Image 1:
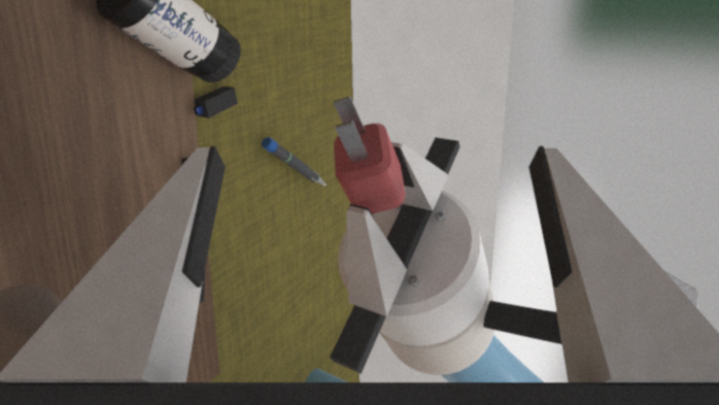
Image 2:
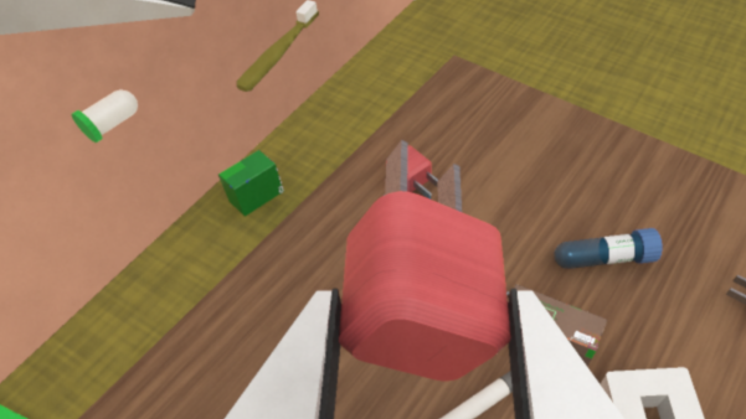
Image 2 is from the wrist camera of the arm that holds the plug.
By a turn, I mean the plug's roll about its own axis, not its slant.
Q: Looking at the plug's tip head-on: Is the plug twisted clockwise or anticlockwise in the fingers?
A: anticlockwise
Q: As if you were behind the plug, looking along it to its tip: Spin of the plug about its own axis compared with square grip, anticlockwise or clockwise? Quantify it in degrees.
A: clockwise, 32°
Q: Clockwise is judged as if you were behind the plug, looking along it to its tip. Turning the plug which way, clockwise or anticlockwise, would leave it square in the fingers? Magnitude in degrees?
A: anticlockwise, 32°
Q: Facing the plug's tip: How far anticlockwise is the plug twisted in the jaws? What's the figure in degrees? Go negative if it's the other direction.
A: +32
